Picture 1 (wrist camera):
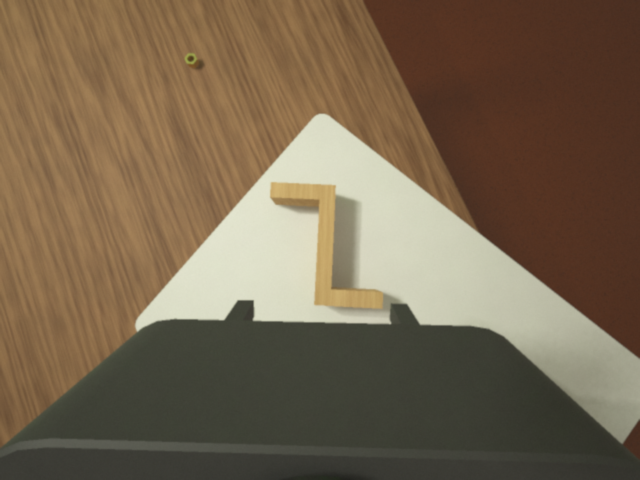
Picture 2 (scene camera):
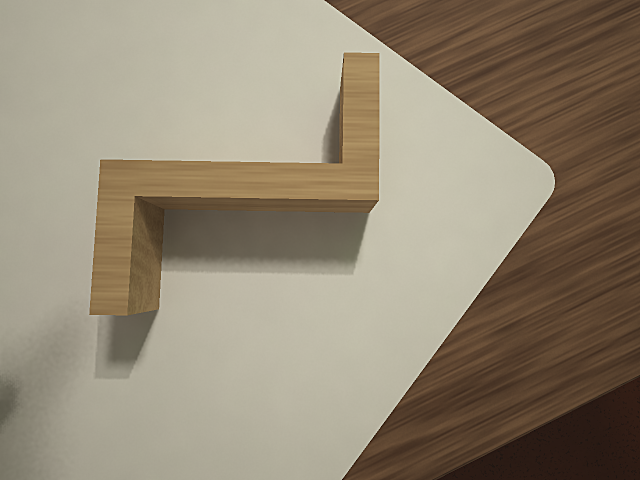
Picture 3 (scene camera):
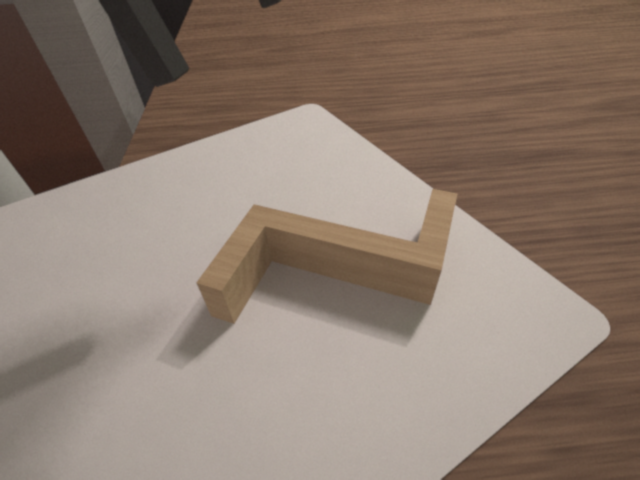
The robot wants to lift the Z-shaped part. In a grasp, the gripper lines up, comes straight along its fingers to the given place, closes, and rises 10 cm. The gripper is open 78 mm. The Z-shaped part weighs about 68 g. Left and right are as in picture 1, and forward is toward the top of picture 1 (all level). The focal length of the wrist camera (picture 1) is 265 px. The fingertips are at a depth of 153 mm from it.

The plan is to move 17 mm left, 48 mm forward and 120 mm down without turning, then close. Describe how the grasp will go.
It's held firmly, and lifts cleanly.

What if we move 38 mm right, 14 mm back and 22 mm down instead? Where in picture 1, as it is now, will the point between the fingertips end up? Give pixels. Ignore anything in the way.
(380, 325)

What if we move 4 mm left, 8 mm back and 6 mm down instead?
(314, 321)

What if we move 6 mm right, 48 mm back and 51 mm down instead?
(330, 363)

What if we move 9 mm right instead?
(337, 309)

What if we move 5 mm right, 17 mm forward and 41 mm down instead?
(329, 276)

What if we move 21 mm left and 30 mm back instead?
(285, 362)

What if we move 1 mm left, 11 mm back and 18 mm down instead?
(321, 321)
